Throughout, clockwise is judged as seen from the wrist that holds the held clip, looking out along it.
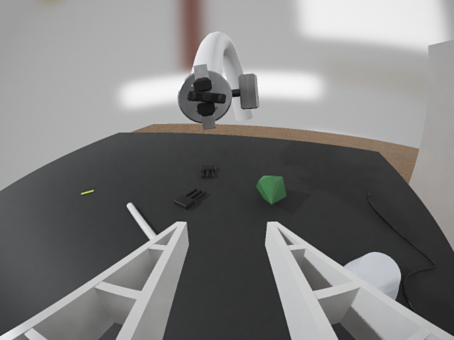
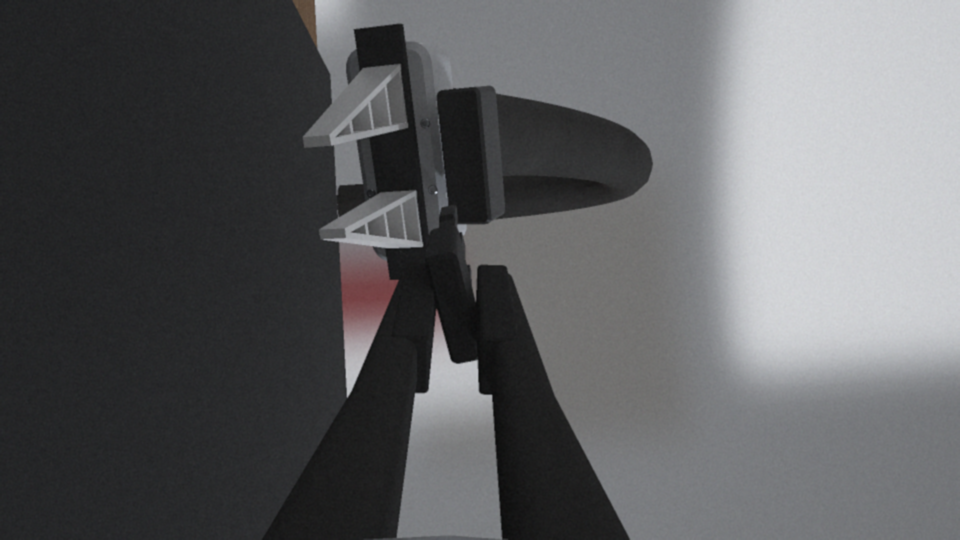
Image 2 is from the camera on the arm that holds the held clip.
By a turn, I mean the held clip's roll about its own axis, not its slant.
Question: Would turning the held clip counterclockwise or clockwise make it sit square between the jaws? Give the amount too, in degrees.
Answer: Clockwise, 14.3°
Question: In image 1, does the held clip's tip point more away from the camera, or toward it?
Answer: Toward
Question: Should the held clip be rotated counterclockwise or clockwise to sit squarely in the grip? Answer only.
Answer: Clockwise
